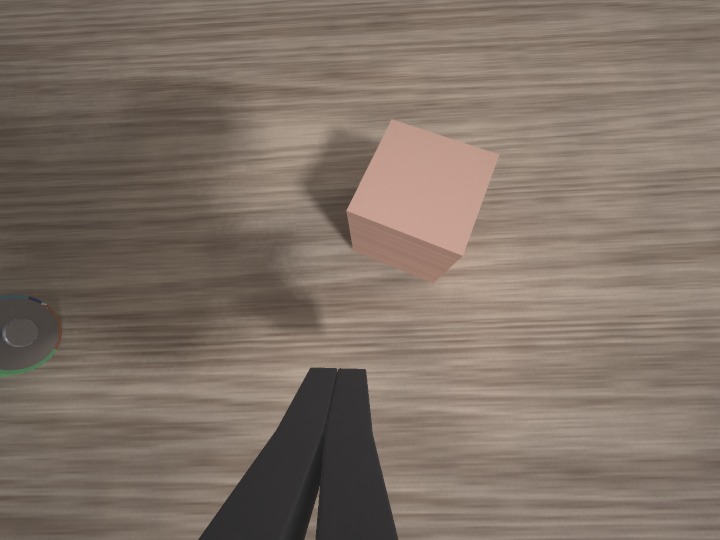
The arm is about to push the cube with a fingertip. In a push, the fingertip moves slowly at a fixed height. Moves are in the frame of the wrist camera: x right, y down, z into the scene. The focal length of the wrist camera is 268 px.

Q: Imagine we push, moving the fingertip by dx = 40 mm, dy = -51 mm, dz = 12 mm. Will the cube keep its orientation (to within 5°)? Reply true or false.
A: false
